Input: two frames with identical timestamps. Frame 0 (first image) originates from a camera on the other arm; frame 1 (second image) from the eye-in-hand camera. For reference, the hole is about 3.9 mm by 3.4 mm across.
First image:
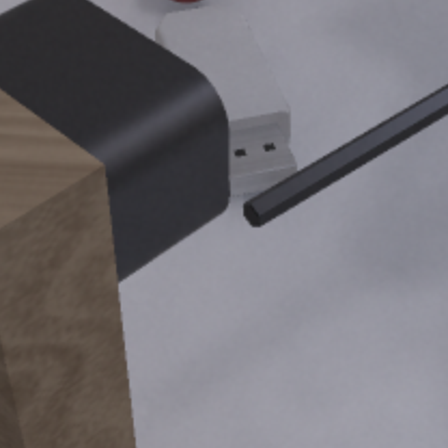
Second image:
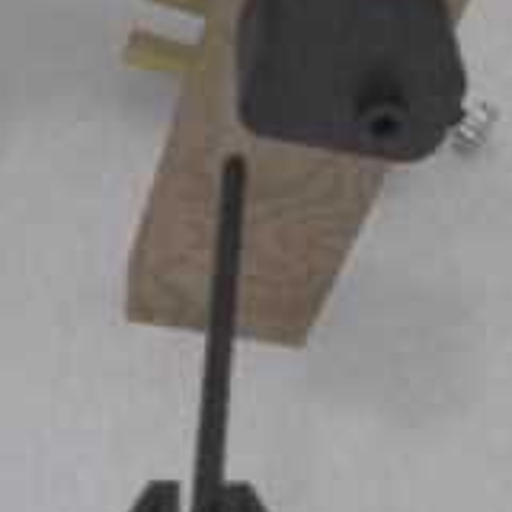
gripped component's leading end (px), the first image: (250,216)
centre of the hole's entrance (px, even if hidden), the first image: (139,71)
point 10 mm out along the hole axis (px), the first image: (209,31)
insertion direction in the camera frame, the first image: [-0.72, 0.53, -0.44]
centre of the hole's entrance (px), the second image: (383,126)
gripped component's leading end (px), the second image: (235,161)
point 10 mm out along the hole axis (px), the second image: (393,183)
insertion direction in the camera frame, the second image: [-0.03, -0.68, 0.74]
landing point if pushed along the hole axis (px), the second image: (235,160)
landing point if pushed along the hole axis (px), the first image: (248,217)

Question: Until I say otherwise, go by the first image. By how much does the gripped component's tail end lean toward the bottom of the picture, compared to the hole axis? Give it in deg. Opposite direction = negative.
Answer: 3

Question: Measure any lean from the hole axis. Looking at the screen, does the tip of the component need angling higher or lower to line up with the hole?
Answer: Lower

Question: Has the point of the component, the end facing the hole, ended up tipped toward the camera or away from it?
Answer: Away from it

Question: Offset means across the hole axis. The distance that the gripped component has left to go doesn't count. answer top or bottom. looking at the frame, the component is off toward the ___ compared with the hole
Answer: bottom

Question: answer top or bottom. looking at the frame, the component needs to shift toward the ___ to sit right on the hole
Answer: top

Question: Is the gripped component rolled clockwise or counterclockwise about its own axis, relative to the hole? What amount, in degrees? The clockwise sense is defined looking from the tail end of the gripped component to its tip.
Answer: Hard to tell from this view: somewhere between 21 degrees clockwise and 13 degrees counterclockwise. I'd look again from closer, or from another side.

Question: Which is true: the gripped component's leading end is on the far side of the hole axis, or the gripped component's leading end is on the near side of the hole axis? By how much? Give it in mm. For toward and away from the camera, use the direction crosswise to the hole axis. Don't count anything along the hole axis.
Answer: 3.6 mm to the near side

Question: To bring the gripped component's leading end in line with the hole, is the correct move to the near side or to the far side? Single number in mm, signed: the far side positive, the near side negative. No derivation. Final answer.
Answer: 3.6

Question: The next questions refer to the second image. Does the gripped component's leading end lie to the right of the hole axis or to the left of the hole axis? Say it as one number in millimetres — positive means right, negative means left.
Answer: -18.6

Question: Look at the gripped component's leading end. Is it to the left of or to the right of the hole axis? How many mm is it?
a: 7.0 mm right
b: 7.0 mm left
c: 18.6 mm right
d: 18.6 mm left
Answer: d

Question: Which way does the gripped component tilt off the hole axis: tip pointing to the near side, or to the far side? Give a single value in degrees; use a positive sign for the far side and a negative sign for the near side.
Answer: 3
